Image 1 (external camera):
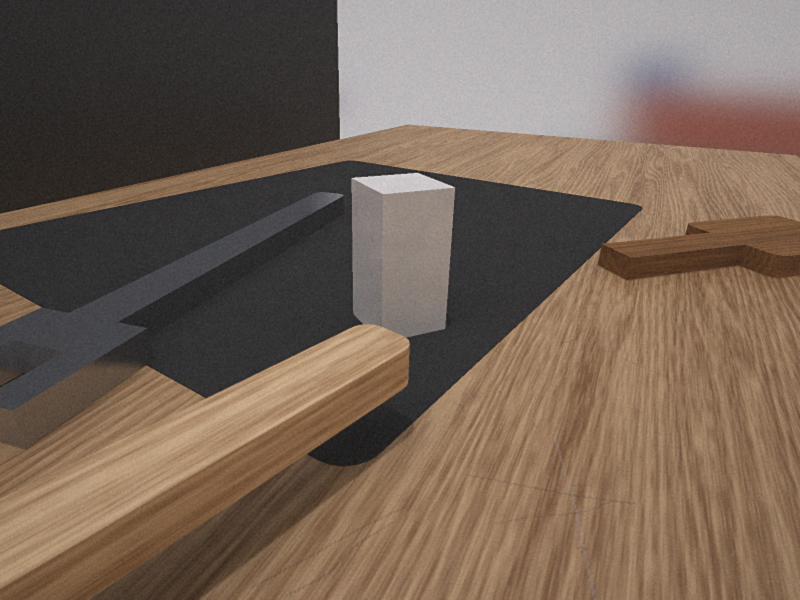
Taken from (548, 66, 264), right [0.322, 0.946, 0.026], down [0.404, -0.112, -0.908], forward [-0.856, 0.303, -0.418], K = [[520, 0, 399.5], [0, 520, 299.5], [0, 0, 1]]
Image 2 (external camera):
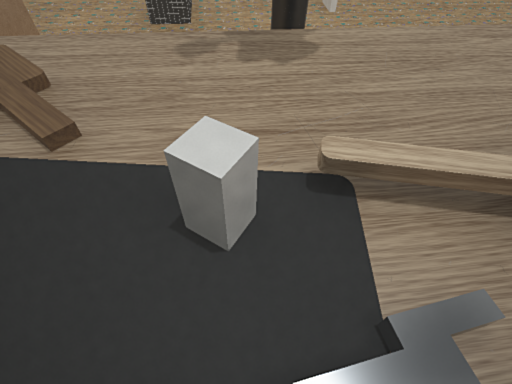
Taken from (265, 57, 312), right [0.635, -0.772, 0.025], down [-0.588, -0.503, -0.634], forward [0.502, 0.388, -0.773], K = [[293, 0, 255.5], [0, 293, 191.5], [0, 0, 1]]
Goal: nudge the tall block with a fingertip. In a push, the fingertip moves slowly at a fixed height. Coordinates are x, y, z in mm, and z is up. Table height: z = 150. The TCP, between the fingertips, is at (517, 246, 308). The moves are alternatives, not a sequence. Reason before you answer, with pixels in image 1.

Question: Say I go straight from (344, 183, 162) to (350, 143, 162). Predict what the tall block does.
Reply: Center of mass: (399, 255)
Path: (486, 294) to (414, 308)
Looking along the push, its line passes 13 mm left of the center of mass.
Pushing on the left turns it clockwise.
Answer: It slides, and turns clockwise by about 50° (seen from above).

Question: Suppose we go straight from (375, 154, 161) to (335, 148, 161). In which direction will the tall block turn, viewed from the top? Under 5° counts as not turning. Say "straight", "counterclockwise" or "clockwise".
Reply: Center of mass: (399, 255)
Path: (458, 334) to (412, 297)
Looking along the push, its line passes 8 mm right of the center of mass.
Pushing on the right turns it counterclockwise.
Answer: counterclockwise

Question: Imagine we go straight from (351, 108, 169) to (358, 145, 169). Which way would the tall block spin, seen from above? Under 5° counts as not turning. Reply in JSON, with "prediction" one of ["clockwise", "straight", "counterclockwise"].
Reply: Center of mass: (399, 255)
Path: (337, 306) to (424, 302)
Looking along the push, its line passes 20 mm right of the center of mass.
Pushing on the right turns it counterclockwise.
Answer: {"prediction": "counterclockwise"}
